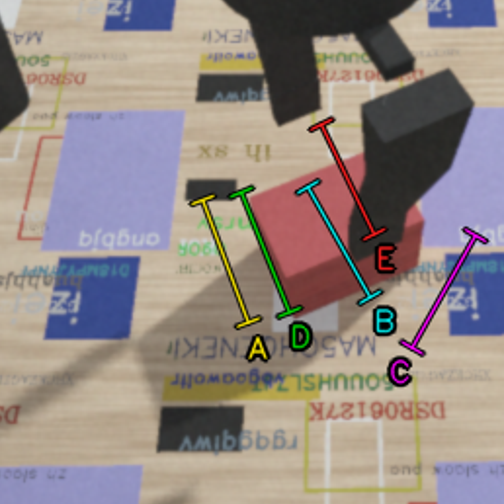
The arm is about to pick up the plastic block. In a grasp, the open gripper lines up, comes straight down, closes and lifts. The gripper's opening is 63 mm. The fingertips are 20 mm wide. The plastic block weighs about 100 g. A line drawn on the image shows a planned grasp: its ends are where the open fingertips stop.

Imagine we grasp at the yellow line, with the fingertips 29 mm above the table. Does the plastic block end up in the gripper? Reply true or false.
false
